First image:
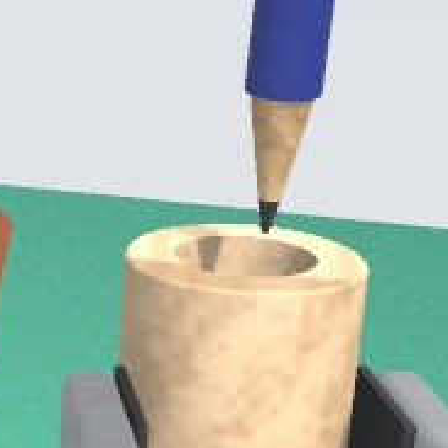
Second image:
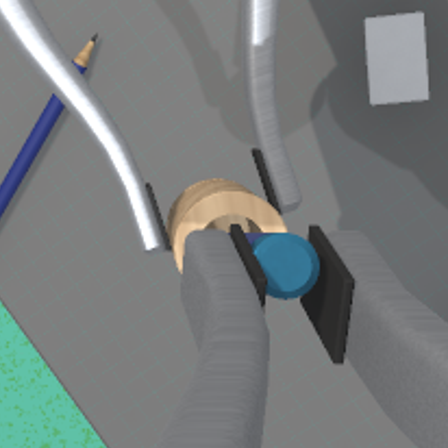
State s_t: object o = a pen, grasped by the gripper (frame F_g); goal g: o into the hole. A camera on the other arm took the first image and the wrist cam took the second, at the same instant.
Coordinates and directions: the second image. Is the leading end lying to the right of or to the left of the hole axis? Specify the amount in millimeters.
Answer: 2 mm left
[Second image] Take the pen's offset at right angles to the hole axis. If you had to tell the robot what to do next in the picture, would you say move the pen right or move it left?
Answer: I'd say move it right.
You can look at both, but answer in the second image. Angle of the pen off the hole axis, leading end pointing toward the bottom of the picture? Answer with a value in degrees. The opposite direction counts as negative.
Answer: 6
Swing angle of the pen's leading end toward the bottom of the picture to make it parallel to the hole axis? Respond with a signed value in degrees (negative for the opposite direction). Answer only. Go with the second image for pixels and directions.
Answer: -6
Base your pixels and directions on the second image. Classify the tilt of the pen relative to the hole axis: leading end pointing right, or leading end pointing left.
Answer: right
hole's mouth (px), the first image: [244, 255]
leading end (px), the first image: [265, 232]
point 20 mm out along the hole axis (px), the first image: [261, 73]
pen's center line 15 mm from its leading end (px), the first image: [281, 99]
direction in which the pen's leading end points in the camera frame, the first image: [0.00, 0.90, 0.44]
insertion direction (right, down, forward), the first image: [0.00, 0.94, 0.34]
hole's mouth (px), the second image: [232, 247]
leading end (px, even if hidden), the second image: [224, 250]
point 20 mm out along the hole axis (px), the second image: [240, 259]
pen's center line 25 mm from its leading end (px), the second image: [230, 251]
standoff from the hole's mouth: 3 mm
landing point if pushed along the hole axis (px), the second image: [223, 248]
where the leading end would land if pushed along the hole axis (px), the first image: [262, 256]
